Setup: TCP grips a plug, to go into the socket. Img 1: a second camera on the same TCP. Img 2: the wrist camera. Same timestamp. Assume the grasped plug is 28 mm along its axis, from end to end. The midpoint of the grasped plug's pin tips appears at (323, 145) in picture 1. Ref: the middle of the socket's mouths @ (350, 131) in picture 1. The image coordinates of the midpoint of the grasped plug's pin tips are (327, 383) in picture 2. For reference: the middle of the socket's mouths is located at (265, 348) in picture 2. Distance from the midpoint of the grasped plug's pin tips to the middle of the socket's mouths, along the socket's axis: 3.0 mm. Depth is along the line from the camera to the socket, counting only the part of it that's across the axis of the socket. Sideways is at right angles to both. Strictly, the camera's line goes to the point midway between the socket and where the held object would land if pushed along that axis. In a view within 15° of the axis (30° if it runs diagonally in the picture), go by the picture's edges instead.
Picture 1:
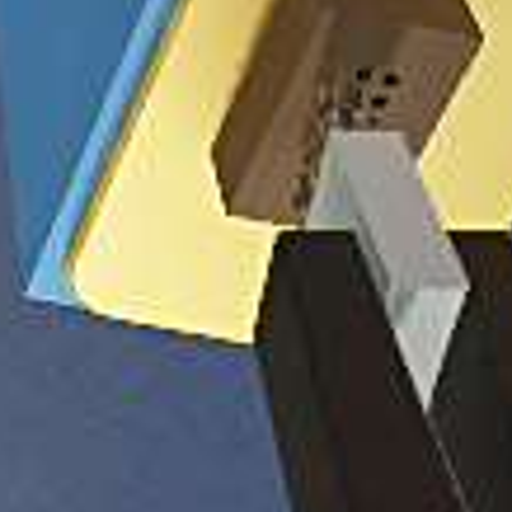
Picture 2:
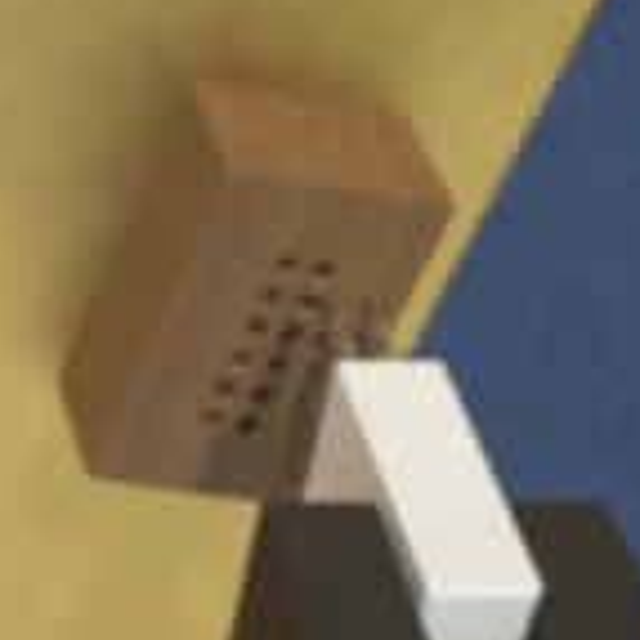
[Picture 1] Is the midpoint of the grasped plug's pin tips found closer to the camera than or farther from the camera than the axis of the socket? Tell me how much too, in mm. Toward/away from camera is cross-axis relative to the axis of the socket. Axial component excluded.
1.9 mm closer

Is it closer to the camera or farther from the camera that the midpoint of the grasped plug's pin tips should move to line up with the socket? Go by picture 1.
Farther

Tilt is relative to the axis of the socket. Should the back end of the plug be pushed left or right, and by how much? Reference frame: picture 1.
Left, 2°

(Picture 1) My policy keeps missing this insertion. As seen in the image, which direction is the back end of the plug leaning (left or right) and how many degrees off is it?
Right, 2 degrees

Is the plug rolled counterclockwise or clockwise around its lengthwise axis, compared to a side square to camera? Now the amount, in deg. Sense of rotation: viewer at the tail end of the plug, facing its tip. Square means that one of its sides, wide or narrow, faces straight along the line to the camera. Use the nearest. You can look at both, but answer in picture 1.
27° clockwise

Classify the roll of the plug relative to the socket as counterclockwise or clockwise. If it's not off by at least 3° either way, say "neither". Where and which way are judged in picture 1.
Counterclockwise

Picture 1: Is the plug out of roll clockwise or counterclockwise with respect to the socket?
Counterclockwise

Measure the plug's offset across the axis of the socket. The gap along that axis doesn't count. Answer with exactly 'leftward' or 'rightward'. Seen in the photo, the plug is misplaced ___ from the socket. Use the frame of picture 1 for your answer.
leftward

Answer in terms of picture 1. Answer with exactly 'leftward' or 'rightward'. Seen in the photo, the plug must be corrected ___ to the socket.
rightward
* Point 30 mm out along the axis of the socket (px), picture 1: (432, 356)
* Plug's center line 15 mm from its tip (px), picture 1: (366, 253)
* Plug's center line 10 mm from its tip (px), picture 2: (369, 487)
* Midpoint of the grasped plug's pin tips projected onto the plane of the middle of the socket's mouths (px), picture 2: (314, 353)
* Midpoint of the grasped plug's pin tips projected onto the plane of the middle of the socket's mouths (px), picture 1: (316, 125)

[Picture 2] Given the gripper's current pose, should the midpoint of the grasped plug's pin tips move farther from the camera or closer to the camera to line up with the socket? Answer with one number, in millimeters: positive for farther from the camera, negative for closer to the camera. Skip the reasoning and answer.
-2.0

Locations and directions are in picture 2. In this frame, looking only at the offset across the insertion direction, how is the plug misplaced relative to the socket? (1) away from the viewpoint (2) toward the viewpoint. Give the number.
1

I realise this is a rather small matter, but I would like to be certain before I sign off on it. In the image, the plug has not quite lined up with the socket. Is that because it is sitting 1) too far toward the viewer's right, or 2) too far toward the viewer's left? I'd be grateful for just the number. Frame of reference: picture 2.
1

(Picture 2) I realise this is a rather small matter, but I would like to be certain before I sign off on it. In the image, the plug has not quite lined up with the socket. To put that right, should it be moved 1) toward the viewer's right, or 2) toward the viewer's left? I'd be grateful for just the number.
2
